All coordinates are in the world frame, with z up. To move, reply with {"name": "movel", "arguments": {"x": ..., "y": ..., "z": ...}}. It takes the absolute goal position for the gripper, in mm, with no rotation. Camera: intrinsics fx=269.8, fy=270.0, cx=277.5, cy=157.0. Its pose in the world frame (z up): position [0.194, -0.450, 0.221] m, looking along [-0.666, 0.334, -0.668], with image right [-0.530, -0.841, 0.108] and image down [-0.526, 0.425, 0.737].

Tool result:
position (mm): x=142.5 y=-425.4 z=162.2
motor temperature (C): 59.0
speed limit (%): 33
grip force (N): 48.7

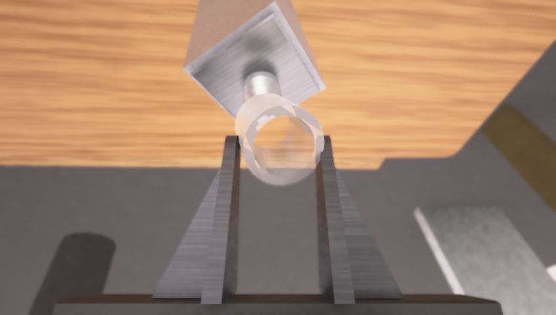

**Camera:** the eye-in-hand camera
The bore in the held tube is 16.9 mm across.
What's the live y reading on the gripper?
-425.4 mm
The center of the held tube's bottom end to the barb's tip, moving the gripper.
{"name": "movel", "arguments": {"x": 138.9, "y": -423.1, "z": 146.6}}
